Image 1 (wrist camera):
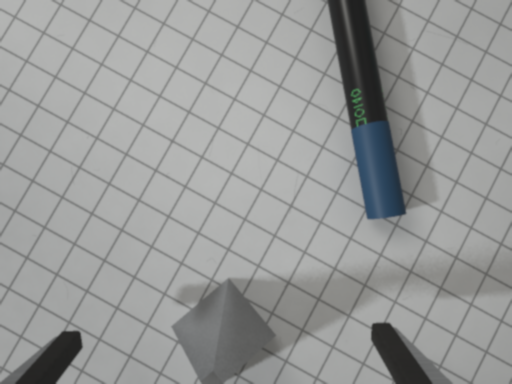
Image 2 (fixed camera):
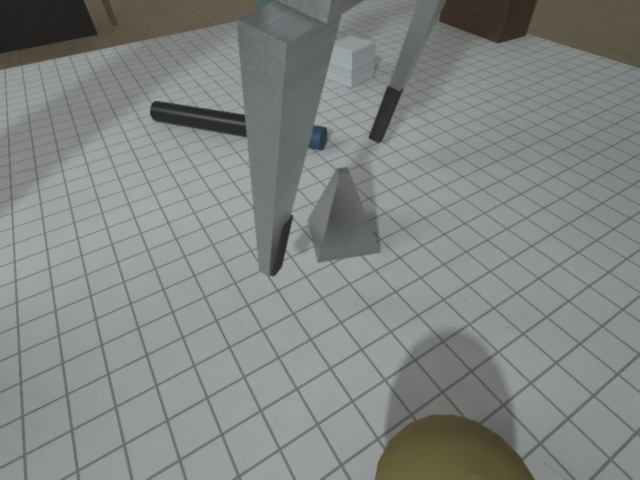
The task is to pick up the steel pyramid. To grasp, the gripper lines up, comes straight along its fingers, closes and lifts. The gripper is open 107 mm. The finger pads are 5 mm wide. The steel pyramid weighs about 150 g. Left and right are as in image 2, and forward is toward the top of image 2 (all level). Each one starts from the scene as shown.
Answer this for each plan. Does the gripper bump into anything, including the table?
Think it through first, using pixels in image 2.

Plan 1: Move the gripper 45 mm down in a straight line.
Path of the gripper's tip: [332, 191] to [333, 251]
Height above the table: 25 mm to -20 mm
After 25 mm, a finger hits the table at [286, 301].
Answer: Yes.

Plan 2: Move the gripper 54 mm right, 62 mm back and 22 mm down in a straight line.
Path of the gripper's tip: [332, 191] to [459, 317]
Height above the table: 25 mm to 3 mm
After 72 mm, a finger hits the ball at [416, 422].
Answer: Yes.
